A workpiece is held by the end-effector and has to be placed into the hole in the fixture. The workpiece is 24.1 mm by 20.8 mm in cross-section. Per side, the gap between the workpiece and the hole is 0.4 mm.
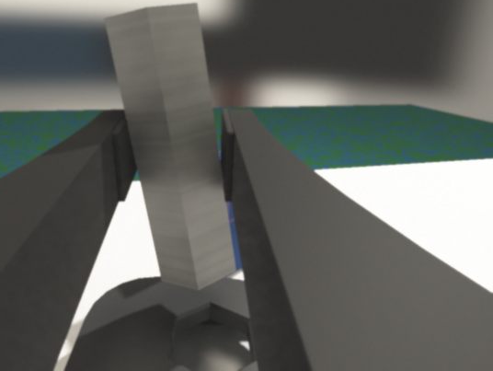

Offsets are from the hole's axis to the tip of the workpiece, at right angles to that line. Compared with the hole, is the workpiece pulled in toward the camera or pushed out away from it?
Pushed out

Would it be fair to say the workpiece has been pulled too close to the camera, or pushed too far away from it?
pushed

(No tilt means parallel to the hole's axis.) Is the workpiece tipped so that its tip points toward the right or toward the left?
Its tip points toward the right.

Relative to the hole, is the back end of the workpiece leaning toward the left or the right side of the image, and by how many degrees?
Toward the left side, 10 degrees

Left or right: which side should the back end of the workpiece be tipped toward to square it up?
Right

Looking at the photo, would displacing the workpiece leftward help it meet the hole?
No

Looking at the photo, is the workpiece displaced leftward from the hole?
Yes

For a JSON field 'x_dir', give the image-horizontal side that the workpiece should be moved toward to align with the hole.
right
